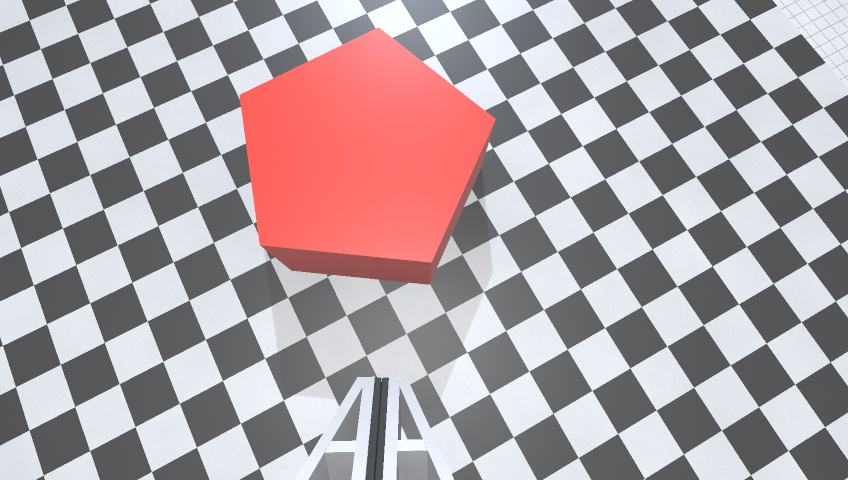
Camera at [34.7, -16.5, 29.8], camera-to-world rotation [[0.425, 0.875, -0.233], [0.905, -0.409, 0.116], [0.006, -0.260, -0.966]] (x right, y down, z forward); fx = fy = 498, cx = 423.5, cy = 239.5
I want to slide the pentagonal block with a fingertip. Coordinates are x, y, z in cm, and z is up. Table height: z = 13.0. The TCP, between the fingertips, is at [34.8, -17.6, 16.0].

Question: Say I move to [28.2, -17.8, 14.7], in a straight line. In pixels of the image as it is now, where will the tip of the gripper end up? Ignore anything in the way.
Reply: [295, 202]

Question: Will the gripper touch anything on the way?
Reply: Yes.

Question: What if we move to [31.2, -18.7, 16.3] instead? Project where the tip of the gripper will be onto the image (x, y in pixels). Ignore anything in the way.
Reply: [290, 289]

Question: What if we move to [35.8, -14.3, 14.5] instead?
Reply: [501, 378]

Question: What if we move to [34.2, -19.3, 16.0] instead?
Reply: [314, 403]

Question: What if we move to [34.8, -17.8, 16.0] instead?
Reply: [375, 399]

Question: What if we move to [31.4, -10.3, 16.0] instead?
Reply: [560, 178]
